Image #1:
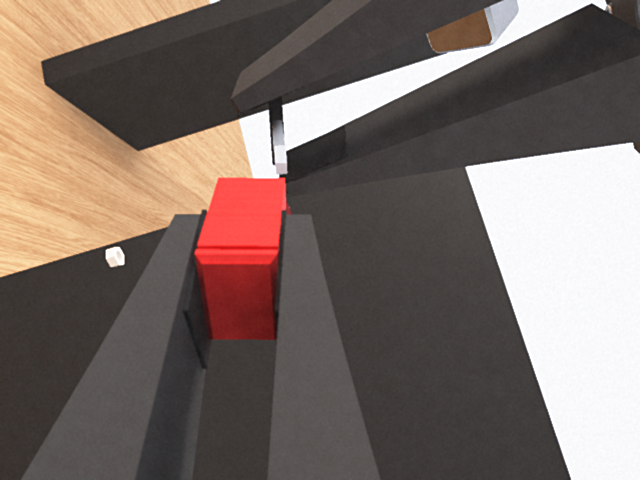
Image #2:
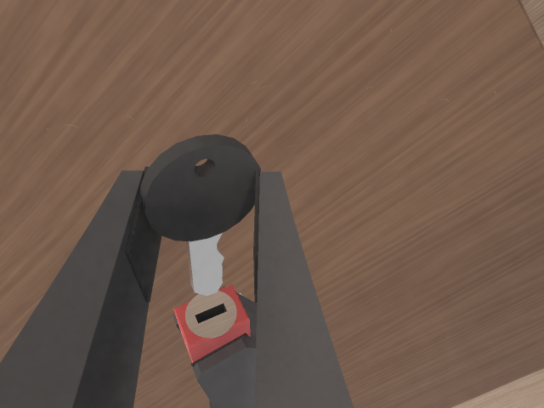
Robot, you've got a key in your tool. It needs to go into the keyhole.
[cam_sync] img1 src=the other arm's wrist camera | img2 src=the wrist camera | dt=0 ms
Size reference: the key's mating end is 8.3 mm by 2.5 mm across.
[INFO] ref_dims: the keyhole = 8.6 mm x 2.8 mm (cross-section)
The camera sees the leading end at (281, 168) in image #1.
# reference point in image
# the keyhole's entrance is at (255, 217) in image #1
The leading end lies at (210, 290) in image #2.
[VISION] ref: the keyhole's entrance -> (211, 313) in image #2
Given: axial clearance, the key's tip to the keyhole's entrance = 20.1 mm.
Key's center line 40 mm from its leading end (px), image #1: (274, 113)
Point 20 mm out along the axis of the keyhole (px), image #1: (263, 168)
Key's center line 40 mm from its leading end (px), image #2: (201, 158)
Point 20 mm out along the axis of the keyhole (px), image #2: (204, 277)
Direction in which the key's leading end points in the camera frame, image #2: [-0.05, 0.73, 0.69]
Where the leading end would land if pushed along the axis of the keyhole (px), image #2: (216, 325)
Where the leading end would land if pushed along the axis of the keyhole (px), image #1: (275, 217)
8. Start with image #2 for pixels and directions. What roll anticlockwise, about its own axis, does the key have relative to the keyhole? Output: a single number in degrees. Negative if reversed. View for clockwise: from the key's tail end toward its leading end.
-1
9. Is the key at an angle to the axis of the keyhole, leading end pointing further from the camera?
No
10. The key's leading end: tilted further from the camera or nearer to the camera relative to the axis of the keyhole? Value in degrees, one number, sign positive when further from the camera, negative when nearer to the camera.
-7
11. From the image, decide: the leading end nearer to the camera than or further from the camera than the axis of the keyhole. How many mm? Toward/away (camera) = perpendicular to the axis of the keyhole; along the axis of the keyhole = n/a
Nearer, 4 mm
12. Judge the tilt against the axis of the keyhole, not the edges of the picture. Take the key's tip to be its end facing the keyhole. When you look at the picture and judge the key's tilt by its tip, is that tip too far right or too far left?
The tip is too far left.
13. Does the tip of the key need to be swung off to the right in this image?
Yes.
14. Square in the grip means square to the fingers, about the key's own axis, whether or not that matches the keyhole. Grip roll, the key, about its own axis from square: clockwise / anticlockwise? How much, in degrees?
Anticlockwise, 25 degrees
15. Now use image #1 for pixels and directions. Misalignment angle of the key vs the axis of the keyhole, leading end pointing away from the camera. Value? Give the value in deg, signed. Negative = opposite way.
-6
